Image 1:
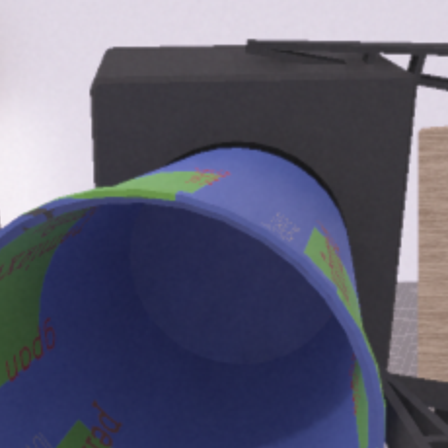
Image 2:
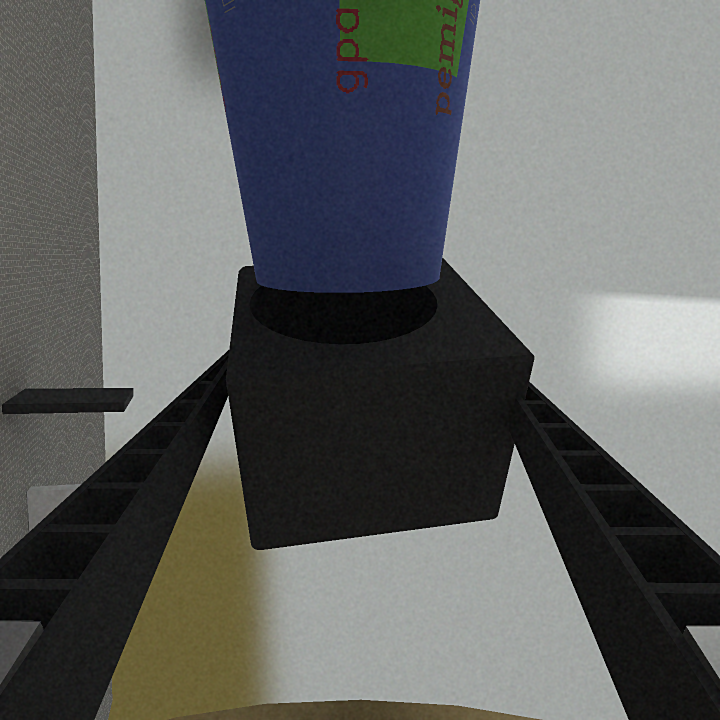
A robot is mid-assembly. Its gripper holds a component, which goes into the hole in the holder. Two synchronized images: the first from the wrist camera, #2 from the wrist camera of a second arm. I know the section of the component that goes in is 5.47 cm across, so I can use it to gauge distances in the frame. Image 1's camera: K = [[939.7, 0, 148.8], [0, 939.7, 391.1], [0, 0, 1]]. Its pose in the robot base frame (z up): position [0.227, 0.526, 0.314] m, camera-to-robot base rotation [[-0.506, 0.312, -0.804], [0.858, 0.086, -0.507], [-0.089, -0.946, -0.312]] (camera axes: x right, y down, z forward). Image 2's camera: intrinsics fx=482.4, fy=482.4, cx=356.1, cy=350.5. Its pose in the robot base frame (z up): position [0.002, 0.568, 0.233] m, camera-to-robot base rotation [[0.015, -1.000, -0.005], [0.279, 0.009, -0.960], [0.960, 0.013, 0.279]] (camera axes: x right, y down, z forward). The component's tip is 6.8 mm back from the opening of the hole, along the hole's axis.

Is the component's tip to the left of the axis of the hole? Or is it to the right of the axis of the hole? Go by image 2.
right
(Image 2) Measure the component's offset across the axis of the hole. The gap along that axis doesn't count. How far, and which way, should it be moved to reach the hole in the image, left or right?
1.3 mm left
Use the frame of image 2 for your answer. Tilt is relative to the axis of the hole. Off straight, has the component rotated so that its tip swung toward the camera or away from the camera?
Toward the camera
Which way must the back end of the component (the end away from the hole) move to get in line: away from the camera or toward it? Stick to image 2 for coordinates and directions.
Toward it
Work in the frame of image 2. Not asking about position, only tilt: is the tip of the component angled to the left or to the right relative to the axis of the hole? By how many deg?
1° right
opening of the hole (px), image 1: (232, 258)
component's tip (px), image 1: (235, 262)
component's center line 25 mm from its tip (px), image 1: (215, 296)
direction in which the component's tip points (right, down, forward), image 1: [0.25, -0.42, 0.87]
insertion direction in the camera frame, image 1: [0.01, -0.45, 0.89]
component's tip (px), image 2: (348, 277)
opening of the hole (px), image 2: (343, 298)
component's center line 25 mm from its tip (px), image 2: (346, 191)
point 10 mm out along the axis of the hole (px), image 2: (343, 267)
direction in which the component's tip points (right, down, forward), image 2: [0.01, 0.96, 0.28]
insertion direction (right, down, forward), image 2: [-0.01, 0.86, 0.51]
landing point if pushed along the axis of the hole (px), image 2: (348, 298)
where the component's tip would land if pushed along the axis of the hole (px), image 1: (233, 253)
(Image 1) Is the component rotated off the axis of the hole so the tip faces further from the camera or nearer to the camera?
further
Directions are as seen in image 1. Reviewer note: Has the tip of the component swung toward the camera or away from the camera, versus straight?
The tip has swung 4° away from the camera.
